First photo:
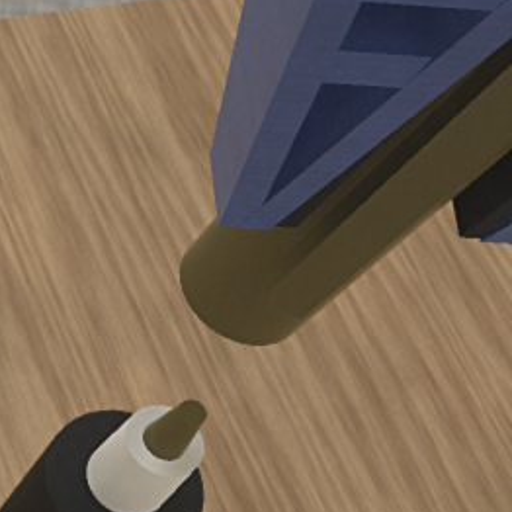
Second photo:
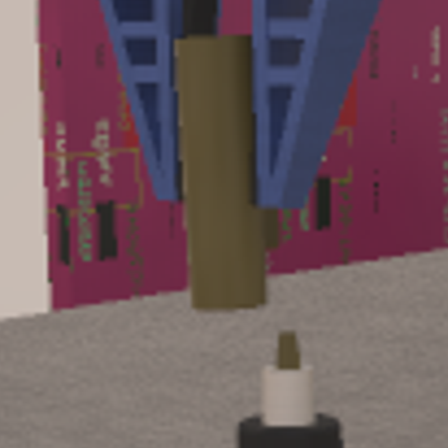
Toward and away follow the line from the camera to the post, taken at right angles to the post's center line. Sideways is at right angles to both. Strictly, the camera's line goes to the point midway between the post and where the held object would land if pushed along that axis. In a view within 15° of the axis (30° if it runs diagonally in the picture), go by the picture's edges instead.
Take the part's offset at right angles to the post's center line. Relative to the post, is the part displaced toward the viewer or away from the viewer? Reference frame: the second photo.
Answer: Toward the viewer
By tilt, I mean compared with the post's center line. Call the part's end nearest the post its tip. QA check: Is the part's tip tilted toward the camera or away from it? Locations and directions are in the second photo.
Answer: The tip is tilted 3.0° toward the camera.
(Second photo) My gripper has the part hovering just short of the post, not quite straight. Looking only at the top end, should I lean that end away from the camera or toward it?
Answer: Toward the camera.
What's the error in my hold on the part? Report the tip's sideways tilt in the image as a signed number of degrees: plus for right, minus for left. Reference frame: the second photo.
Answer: 1.9°
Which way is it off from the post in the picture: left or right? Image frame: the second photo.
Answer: Left
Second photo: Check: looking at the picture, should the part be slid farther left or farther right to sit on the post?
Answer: Farther right
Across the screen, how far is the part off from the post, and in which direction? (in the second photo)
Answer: 7.5 mm to the left
